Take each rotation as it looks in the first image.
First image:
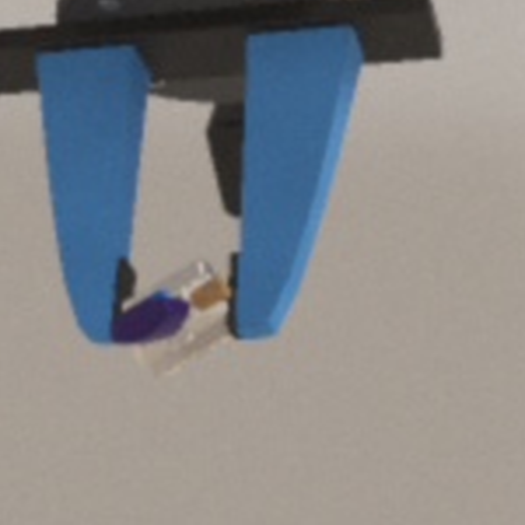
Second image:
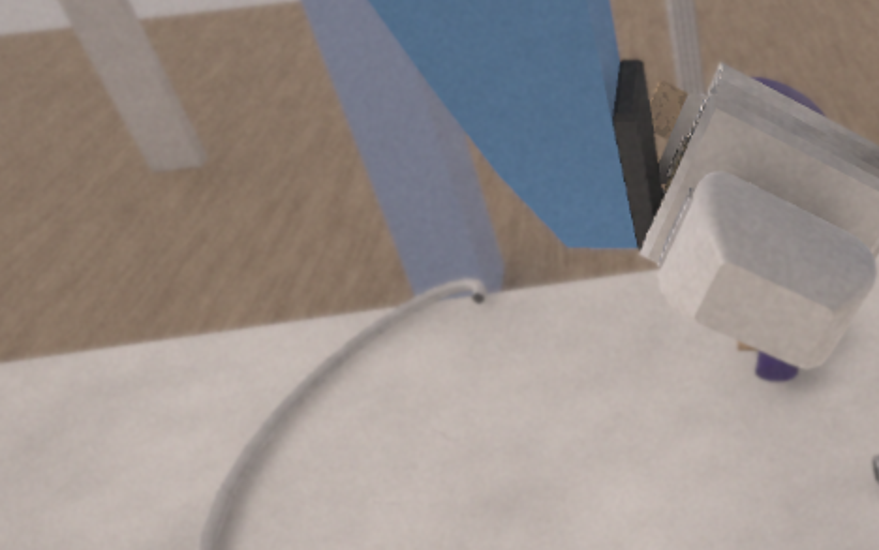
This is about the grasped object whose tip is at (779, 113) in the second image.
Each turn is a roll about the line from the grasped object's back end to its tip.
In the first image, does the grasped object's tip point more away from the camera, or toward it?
toward

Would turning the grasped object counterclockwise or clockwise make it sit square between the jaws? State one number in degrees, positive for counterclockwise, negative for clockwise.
-27
